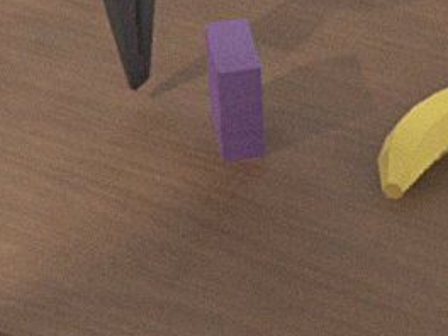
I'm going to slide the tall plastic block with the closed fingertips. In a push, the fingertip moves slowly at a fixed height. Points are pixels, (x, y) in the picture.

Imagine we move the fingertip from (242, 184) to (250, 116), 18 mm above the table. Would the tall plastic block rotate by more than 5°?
Yes
